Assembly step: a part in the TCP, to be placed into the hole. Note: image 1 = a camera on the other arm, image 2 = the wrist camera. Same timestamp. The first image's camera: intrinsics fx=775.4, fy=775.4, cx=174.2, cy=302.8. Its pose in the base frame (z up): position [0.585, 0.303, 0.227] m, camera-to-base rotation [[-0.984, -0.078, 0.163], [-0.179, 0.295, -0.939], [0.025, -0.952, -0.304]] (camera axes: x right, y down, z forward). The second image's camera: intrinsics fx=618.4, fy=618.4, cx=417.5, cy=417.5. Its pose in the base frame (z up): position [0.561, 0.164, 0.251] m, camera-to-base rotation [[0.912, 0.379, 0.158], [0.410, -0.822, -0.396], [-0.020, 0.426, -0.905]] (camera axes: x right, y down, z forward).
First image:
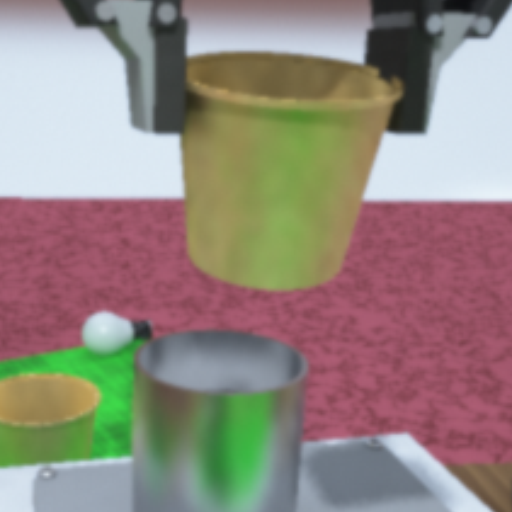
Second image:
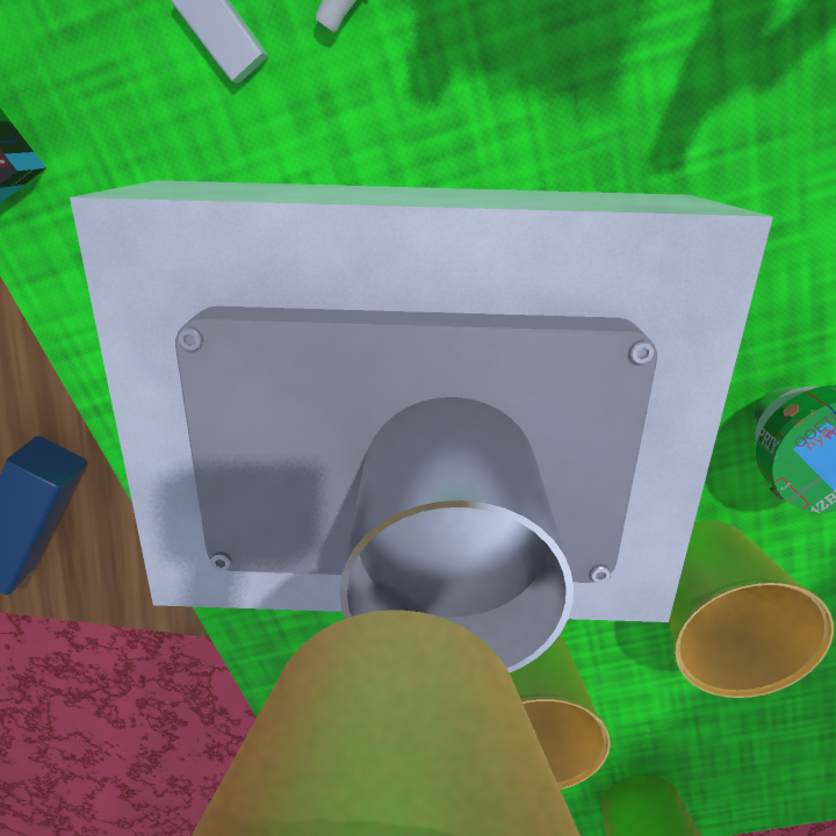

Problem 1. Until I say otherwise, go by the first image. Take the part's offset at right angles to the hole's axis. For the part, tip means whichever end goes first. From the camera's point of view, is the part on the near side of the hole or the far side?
The far side.
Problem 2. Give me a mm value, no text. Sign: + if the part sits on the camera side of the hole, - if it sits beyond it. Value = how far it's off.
-4
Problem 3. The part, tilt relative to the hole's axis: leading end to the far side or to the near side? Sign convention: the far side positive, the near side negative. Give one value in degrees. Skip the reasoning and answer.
+10
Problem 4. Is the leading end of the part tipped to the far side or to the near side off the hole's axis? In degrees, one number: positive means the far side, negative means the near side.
+10
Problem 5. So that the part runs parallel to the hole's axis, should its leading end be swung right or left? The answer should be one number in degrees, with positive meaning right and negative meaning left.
+2
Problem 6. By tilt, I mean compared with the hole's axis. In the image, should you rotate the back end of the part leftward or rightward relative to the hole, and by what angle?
Leftward, 2°
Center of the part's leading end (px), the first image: [264, 254]
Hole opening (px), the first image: [220, 358]
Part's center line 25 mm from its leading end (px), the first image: [273, 177]
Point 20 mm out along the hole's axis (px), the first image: [223, 298]
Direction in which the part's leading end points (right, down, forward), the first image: [-0.05, 0.88, 0.47]
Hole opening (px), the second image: [456, 599]
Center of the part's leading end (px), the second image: [395, 720]
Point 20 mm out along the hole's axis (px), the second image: [459, 665]
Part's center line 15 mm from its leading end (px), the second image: [392, 786]
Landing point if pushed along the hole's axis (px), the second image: [403, 598]
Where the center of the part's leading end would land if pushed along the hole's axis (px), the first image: [257, 356]
